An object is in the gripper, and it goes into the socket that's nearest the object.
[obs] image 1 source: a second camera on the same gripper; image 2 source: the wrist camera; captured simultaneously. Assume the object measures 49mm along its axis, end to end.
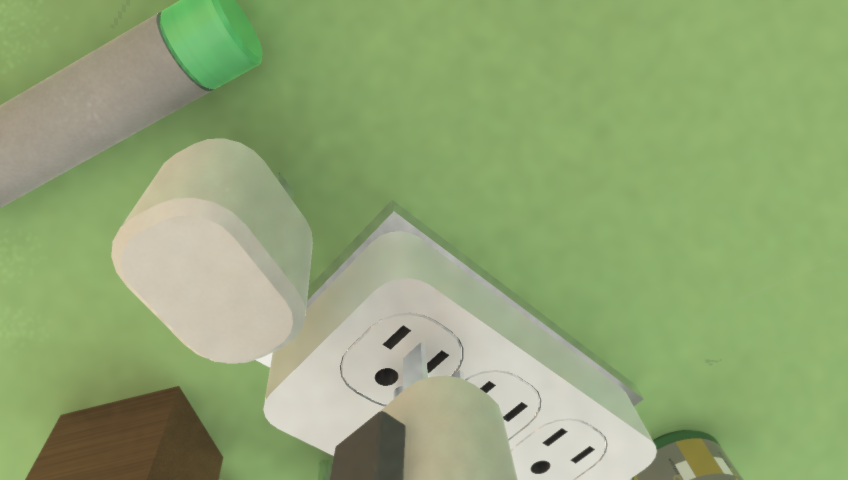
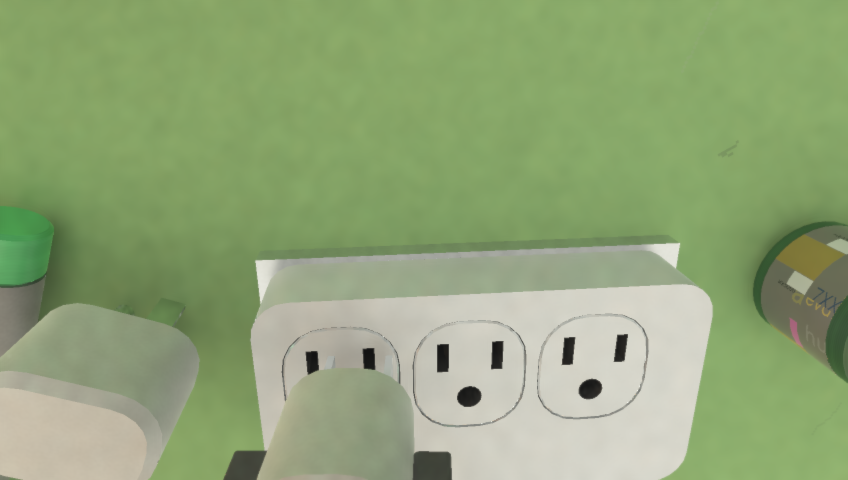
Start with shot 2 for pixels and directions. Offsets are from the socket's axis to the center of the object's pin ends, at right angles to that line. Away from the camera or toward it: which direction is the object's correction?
Away from the camera.
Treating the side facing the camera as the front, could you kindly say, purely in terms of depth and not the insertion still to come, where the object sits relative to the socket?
In front of it
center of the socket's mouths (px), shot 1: [402, 362]
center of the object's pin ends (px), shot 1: [419, 377]
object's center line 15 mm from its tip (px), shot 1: [421, 422]
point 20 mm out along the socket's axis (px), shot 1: [409, 426]
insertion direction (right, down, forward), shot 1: [-0.11, -0.51, 0.85]
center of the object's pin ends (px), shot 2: [362, 386]
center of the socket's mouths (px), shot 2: [342, 383]
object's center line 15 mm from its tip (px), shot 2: [354, 430]
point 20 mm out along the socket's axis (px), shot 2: [338, 442]
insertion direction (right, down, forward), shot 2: [-0.09, -0.35, 0.93]
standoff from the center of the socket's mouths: 3 mm
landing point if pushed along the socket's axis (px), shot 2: [362, 379]
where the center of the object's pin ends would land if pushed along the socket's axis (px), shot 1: [417, 369]
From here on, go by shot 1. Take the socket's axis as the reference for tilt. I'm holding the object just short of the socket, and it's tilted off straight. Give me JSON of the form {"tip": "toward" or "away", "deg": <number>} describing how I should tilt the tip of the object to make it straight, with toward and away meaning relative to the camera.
{"tip": "toward", "deg": 4}
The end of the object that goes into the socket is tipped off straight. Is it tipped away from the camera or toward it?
away
